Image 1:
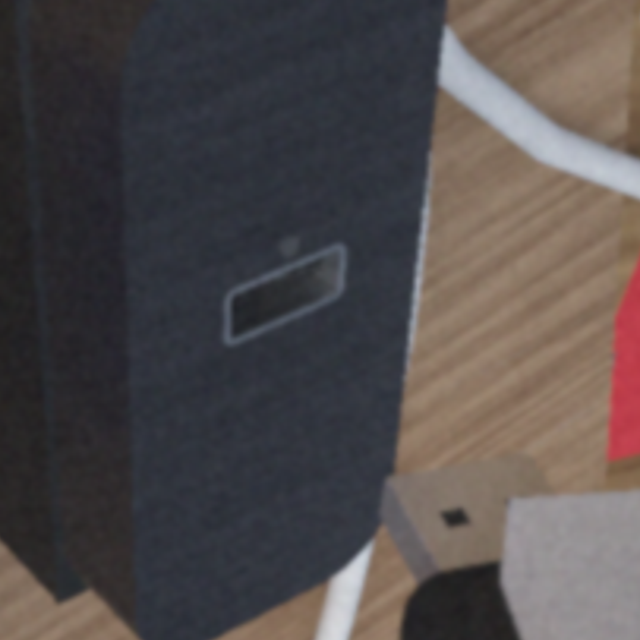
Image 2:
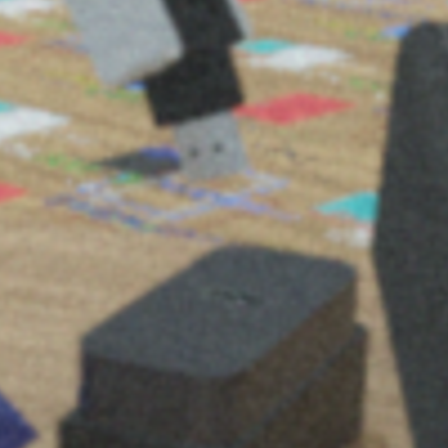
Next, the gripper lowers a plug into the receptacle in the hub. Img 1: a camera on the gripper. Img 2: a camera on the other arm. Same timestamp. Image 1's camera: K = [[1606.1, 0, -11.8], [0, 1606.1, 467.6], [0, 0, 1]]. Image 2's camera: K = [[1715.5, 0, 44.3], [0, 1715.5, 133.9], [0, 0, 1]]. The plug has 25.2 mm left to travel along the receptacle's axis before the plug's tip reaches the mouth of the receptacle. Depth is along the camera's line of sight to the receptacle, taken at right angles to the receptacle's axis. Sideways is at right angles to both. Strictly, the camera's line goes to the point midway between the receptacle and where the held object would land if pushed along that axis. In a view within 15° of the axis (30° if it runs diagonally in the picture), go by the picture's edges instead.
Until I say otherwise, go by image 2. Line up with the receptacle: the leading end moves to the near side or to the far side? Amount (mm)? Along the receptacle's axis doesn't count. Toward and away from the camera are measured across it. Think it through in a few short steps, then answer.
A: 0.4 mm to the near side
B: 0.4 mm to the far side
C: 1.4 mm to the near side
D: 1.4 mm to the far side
Image 2: leading end at [219, 175], receptacle at [236, 297]
Image 1: leading end at [452, 483], receptacle at [285, 294]
Let g be the gap along the axis, d the offset away from image 2's camera, and s the offset to the right in image 2
s ≈ -4.2 mm
In image 2 it looks 23.3 mm out along the axis: 0.94 g + 0.33 d = 23.3
In image 1 it looks 19.6 mm out along the axis: 0.78 g - 0.59 d + 0.22 s = 19.6
Solving: g = 25.3 mm, d = -1.4 mm
Answer: D

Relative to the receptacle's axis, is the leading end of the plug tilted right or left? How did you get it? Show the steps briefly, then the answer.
Leading end at [219, 175]
20 mm back along its center line: [188, 77]
If it were straight, that would be at [223, 74]
The difference has a component of 34.2 px left
At about 5.25 px/mm, that's 34.2 / 5.25 = 6.5 mm
Its tail end leans asin(6.5 / 20) = 19° that way, so its leading end points right
Answer: right

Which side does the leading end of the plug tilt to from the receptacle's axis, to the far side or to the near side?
near side

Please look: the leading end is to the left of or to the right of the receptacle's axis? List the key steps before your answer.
Leading end at [219, 175], receptacle at [236, 297]
Gap along the axis ≈ 25.2 mm
Pushed straight in, it lands at [215, 298]
Its miss has a component of 21.2 px left
Scale that way ≈ 5.1 px/mm
Offset = 21.2 / 5.1 = 4.2 mm
Answer: left
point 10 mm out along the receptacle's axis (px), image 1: [359, 347]
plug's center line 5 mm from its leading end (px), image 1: [479, 526]
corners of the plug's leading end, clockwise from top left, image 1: [384, 475], [528, 449], [518, 490], [377, 515]
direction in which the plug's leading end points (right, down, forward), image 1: [-0.20, -0.67, 0.72]
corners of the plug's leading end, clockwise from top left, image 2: [187, 184], [197, 177], [251, 166], [241, 173]
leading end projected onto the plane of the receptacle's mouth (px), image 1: [255, 333]
